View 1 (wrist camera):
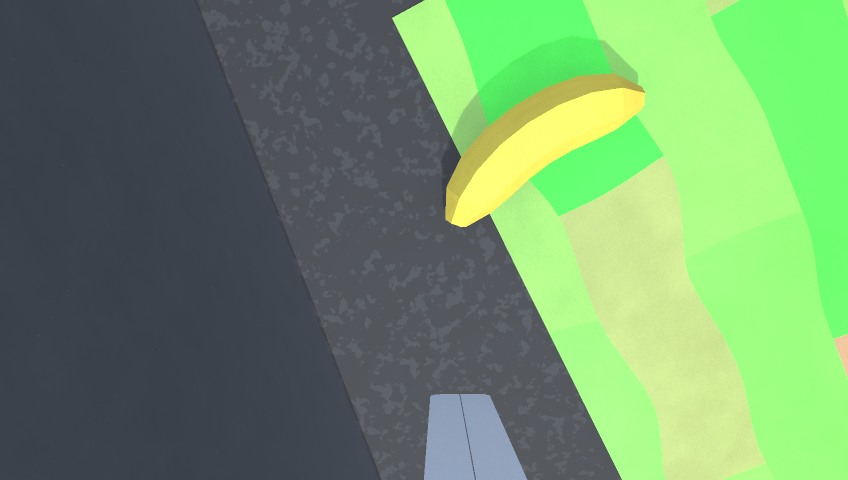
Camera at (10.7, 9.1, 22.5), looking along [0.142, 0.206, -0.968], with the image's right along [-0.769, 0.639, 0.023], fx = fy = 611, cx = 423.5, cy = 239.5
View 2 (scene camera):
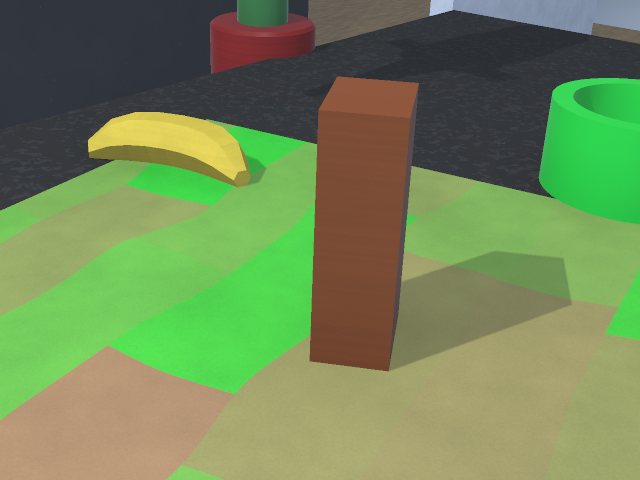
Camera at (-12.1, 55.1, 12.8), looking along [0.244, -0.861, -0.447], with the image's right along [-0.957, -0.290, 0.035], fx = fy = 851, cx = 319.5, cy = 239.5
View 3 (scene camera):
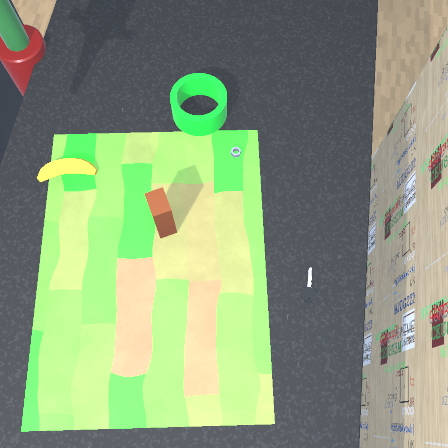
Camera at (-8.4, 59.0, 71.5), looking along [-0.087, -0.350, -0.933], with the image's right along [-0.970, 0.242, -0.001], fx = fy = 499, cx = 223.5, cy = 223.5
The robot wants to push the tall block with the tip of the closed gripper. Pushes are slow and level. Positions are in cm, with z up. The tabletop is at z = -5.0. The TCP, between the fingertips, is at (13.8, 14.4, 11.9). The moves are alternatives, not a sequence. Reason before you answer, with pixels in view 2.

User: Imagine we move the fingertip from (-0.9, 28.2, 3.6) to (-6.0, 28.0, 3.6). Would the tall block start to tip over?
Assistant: Center of mass: (363, 224)
Path: (225, 104) to (368, 120)
The push is 8.6 cm up, and the edge of the base is 1.5 cm past the center of mass.
Tipping takes table friction over about 0.2, and most tables have more.
Answer: Yes.

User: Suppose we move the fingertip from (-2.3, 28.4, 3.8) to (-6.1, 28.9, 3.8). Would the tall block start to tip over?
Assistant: Center of mass: (363, 224)
Path: (263, 103) to (365, 122)
The push is 8.8 cm up, and the edge of the base is 1.5 cm past the center of mass.
Tipping takes table friction over about 0.2, and most tables have more.
Answer: Yes.
